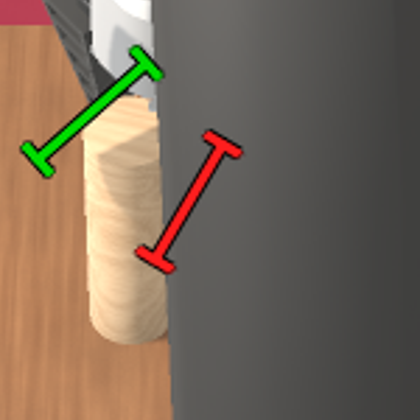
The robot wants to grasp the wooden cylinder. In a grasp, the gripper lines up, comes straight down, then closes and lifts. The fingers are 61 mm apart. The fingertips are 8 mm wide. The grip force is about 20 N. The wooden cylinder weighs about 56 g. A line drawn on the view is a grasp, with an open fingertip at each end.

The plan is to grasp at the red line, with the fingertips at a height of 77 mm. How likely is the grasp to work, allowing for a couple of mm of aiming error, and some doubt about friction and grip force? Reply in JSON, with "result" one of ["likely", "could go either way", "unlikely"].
{"result": "unlikely"}
